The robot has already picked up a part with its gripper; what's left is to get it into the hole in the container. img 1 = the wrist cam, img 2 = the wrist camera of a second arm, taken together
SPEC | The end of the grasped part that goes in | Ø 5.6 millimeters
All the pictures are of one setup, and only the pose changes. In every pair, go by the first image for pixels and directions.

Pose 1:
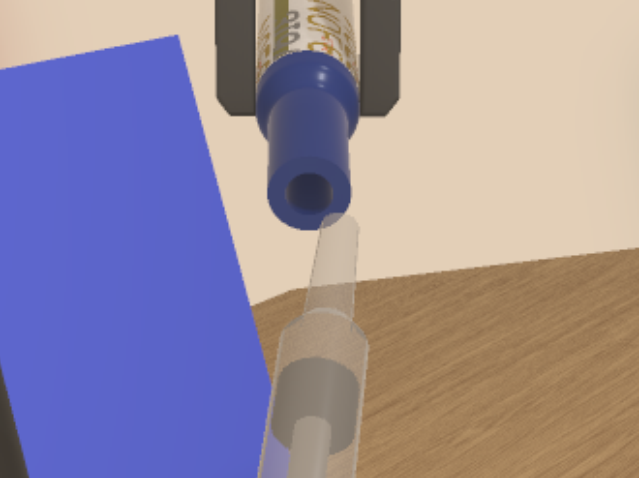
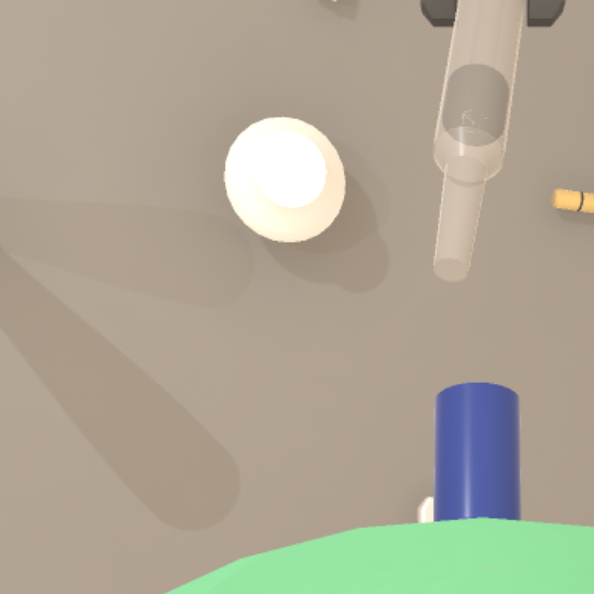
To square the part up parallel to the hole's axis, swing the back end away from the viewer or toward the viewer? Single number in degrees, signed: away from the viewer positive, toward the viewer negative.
-6
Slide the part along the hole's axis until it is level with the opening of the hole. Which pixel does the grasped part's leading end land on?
(336, 156)

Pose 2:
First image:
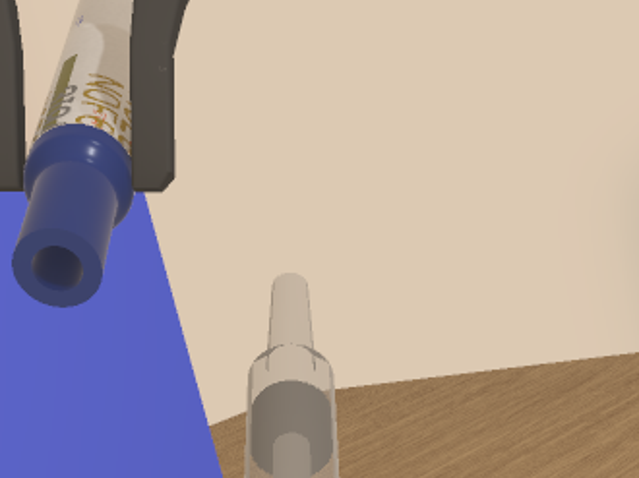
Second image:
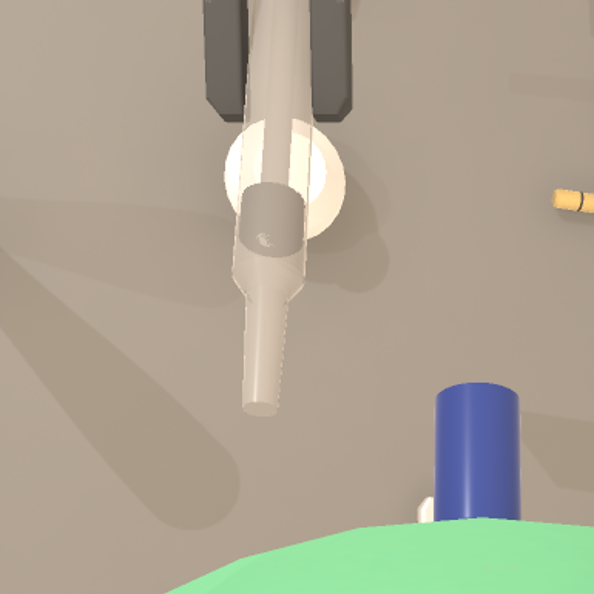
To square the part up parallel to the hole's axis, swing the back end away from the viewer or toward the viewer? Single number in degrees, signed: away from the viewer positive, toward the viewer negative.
0
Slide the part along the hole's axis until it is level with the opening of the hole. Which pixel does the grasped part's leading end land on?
(290, 287)

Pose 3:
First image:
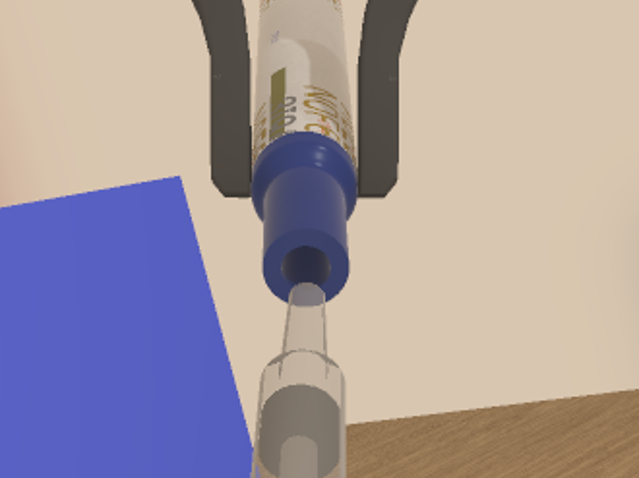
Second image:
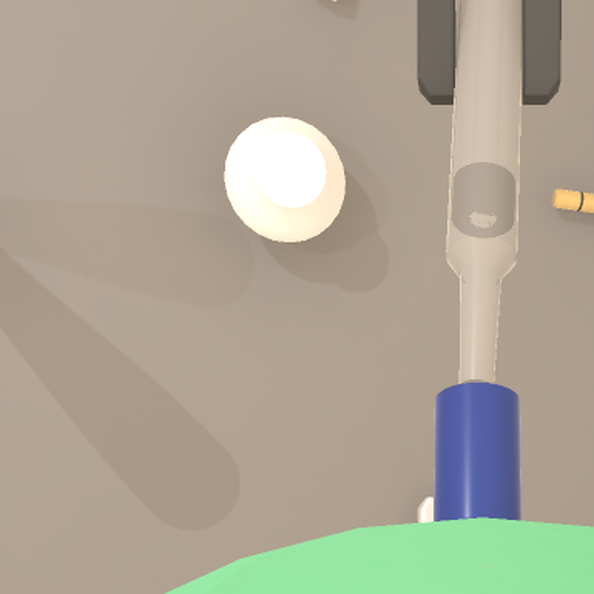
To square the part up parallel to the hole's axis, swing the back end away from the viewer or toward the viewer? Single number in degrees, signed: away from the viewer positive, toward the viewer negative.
0
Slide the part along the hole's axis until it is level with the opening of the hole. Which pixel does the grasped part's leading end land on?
(306, 285)

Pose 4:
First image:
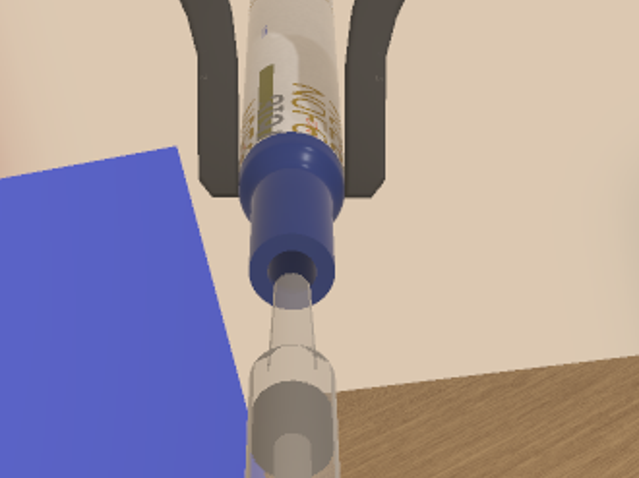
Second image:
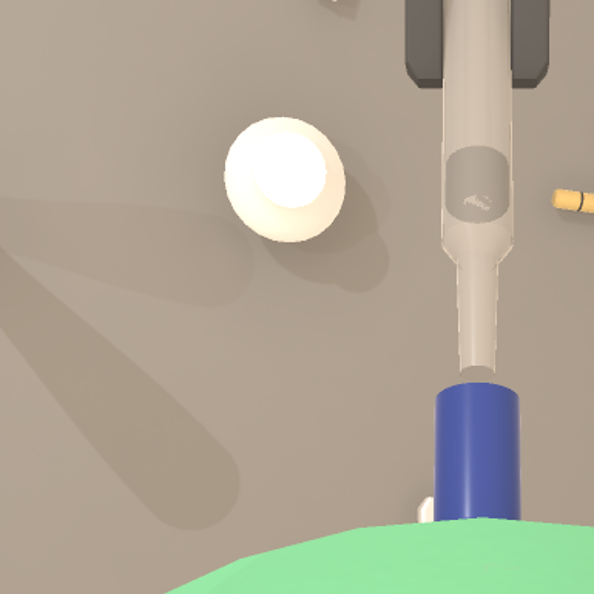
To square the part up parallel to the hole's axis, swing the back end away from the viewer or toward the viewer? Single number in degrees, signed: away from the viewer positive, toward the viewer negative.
0
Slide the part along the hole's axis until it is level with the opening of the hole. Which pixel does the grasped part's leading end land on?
(292, 272)

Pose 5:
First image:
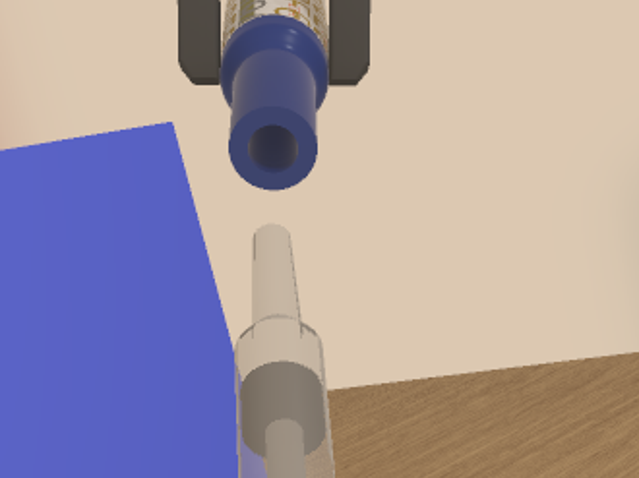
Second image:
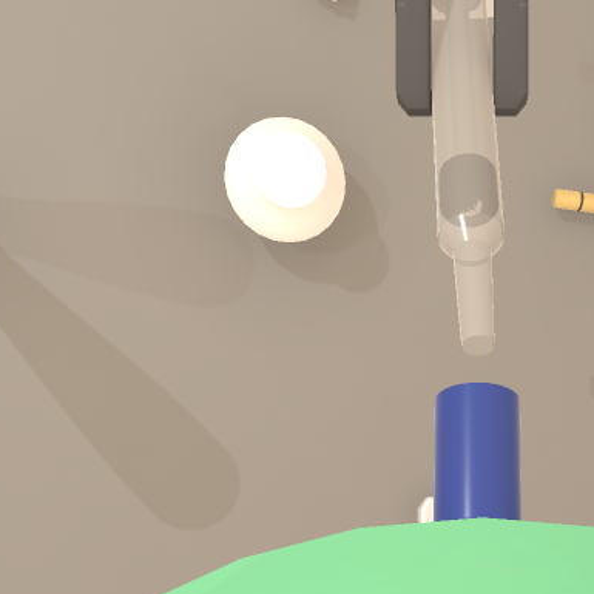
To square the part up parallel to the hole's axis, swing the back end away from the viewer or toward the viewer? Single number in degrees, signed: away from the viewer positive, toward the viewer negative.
-9
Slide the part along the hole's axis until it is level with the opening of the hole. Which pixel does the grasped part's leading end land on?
(272, 194)
